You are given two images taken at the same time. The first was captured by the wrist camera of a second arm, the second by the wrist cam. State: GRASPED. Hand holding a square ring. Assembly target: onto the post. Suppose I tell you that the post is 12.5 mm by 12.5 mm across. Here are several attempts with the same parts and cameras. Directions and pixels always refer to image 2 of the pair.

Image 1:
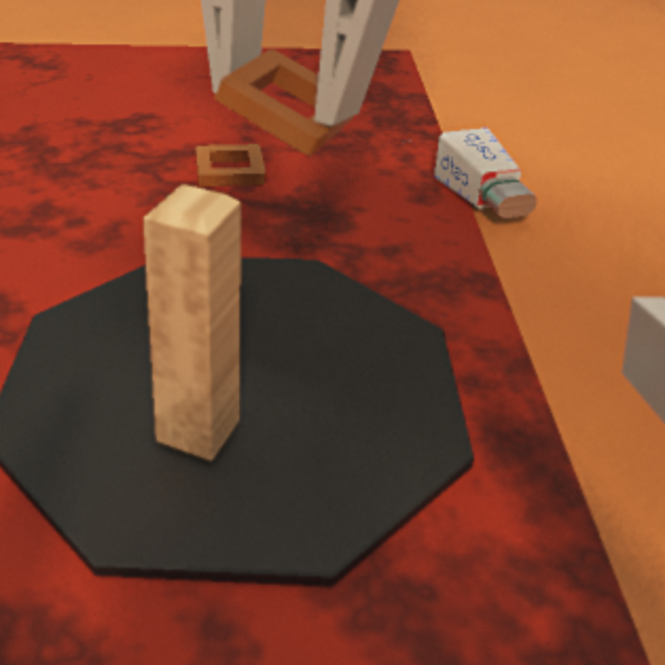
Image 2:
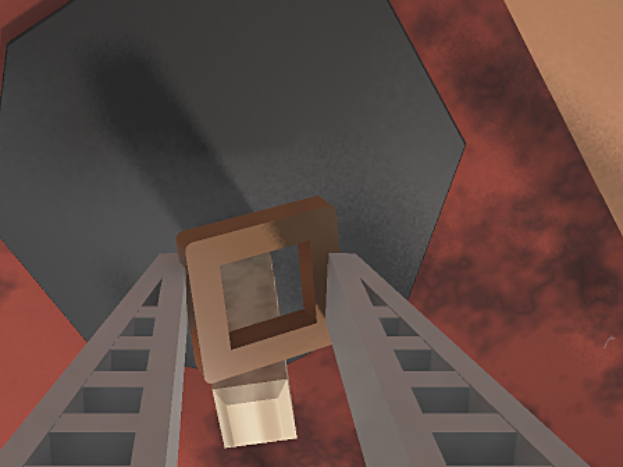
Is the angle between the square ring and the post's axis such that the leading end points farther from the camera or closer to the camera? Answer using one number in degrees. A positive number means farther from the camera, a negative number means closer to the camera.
2
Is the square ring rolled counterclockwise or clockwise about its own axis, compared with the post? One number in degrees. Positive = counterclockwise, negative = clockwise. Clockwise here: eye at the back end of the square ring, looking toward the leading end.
-3
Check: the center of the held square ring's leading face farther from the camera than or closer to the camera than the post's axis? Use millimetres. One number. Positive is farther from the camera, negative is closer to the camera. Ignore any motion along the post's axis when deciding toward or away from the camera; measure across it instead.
-31
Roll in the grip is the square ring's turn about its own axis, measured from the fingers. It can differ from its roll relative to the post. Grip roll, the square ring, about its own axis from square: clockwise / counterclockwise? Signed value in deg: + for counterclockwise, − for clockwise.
7
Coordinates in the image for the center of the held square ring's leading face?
(258, 281)

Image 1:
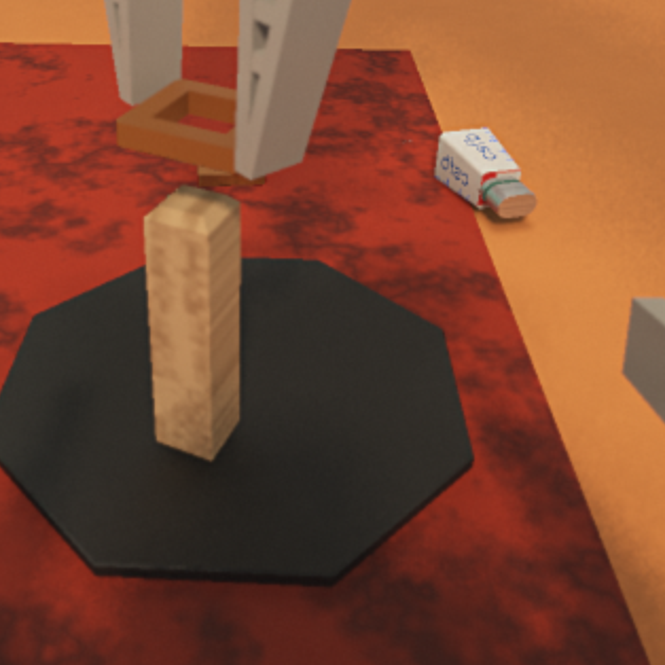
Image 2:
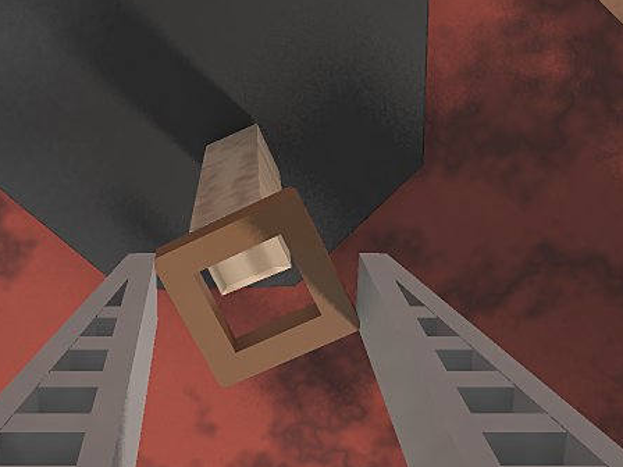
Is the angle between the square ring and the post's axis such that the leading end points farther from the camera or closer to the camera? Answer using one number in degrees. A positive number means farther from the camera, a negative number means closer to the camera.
2
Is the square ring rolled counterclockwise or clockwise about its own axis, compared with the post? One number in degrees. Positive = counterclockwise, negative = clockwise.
1
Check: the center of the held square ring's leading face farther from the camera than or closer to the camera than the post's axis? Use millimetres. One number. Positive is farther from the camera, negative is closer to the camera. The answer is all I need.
-1
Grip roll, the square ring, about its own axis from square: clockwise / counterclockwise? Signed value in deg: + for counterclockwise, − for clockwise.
27
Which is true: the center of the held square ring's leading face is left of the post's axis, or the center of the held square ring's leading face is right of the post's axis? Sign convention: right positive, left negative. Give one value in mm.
2
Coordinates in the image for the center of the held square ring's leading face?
(256, 282)
